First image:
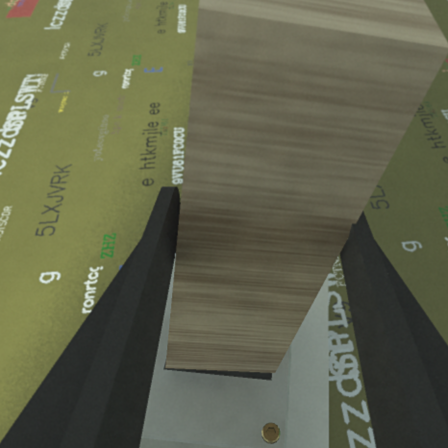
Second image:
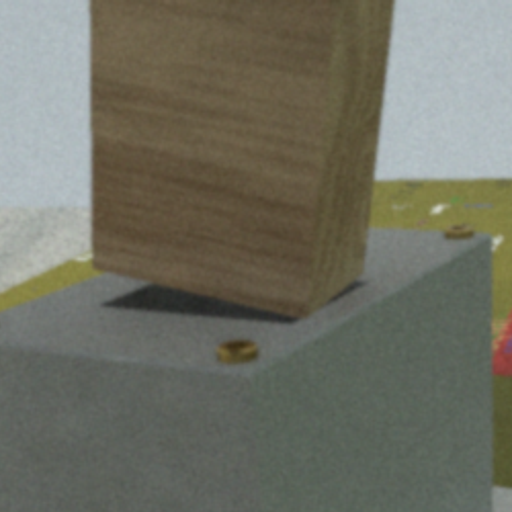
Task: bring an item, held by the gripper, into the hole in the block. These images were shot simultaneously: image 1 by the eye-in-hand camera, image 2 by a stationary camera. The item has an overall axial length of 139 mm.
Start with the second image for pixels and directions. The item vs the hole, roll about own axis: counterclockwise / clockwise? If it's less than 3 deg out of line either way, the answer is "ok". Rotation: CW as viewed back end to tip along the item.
Counterclockwise
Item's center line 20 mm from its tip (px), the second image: [238, 159]
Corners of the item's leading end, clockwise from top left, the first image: [173, 297], [271, 303], [275, 372], [165, 368]
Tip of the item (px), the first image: [222, 333]
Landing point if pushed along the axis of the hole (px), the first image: [222, 338]
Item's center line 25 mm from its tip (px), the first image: [231, 302]
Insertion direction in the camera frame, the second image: [0.06, 0.91, 0.41]
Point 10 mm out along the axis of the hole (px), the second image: [228, 238]
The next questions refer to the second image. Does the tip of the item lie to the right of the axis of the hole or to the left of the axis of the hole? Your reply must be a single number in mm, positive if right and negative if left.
0.0
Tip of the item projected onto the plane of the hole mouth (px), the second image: [234, 293]
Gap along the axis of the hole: 4.2 mm
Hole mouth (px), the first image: [223, 338]
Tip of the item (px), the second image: [231, 271]
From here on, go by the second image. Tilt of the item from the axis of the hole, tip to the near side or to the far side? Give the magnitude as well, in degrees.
6 deg to the far side
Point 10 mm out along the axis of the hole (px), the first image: [221, 326]
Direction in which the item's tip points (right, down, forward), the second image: [-0.10, 0.86, 0.49]
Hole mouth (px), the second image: [234, 293]
